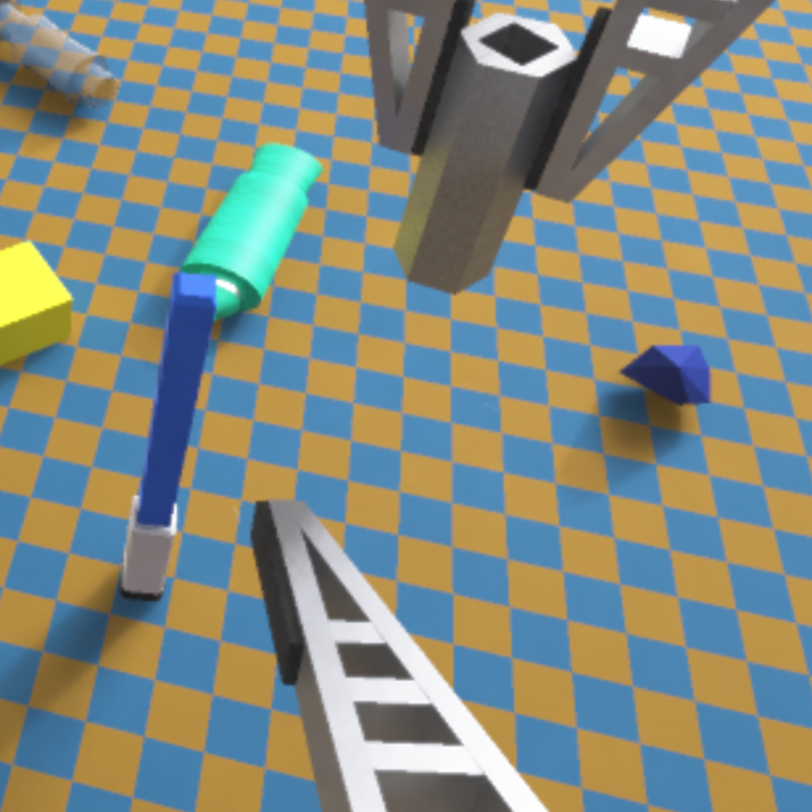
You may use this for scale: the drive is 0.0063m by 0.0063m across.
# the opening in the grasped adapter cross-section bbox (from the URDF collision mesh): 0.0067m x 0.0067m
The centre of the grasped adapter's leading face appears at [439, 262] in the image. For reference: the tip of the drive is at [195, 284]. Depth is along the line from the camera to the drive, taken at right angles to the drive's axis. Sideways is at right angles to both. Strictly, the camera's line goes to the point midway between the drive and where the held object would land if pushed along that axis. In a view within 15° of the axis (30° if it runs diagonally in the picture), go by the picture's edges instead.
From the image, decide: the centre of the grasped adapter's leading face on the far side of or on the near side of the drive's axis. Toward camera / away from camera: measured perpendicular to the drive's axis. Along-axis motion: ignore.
far side
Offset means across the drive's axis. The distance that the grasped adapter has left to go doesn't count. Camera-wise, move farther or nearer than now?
Nearer
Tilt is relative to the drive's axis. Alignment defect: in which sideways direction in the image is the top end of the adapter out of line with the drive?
Left
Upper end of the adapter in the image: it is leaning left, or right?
left
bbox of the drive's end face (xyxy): [177, 270, 213, 299]
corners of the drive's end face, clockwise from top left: [177, 270], [213, 273], [213, 299], [177, 296]
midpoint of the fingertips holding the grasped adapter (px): [477, 161]
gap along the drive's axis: 4.1 mm
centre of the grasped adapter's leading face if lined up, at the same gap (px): [199, 264]
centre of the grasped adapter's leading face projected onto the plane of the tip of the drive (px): [431, 282]
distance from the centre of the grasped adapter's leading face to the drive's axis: 34.3 mm
